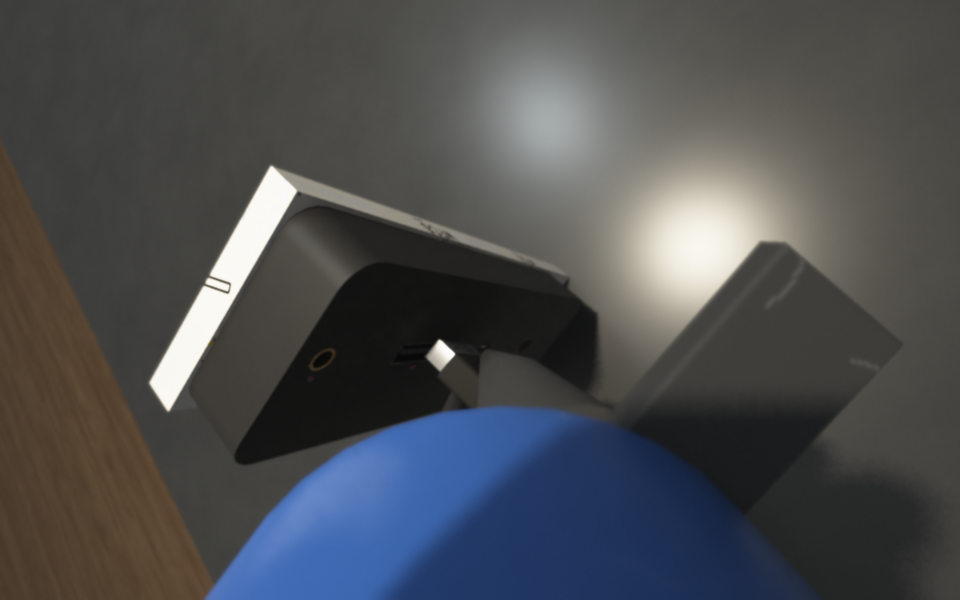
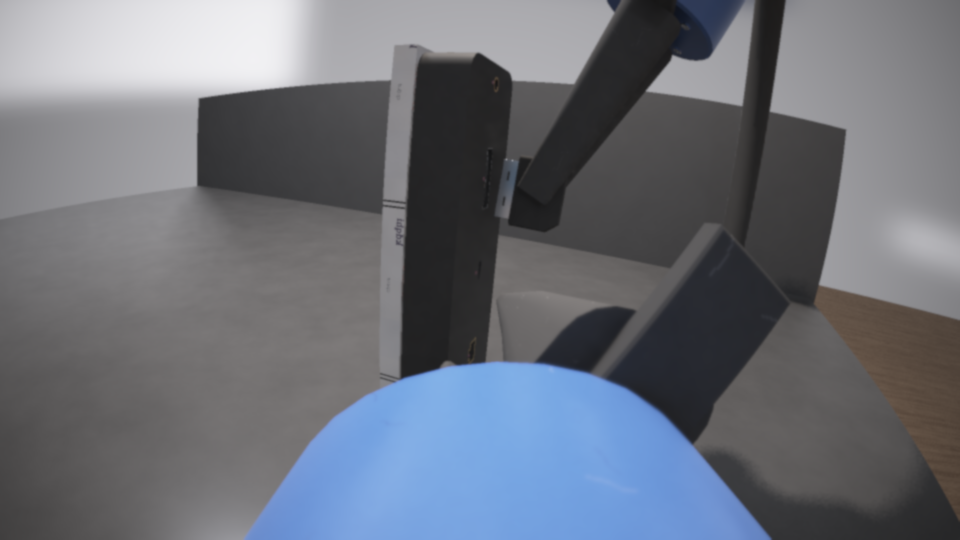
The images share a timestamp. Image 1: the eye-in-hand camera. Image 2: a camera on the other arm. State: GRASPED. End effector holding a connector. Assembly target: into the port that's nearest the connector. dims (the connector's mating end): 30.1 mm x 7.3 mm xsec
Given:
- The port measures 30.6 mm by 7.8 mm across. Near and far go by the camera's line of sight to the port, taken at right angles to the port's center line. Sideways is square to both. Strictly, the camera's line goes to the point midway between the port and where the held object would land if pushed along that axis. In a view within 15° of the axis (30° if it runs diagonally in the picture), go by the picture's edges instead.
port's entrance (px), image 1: [422, 352]
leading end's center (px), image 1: [449, 350]
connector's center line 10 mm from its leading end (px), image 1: [469, 369]
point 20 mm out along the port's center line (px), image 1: [461, 391]
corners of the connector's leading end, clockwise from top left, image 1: [438, 339], [470, 344], [458, 359], [424, 356]
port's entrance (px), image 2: [487, 178]
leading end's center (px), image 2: [500, 187]
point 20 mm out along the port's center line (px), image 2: [525, 183]
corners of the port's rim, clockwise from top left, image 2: [488, 149], [492, 149], [487, 206], [482, 208]
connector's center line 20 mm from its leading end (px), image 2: [537, 194]
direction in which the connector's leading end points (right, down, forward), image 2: [-0.94, -0.21, 0.27]
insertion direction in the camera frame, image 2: [-0.95, -0.17, 0.28]
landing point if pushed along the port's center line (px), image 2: [490, 186]
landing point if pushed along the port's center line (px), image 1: [438, 339]
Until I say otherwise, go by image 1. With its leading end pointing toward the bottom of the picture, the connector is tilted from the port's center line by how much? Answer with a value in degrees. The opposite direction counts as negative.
1.1
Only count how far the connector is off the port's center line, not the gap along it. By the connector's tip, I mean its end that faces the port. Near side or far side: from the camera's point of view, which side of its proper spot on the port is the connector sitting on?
Far side
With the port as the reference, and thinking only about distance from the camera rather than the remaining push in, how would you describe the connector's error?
Further from the camera than the target
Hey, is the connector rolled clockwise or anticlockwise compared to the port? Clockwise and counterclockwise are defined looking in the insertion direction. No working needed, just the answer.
clockwise
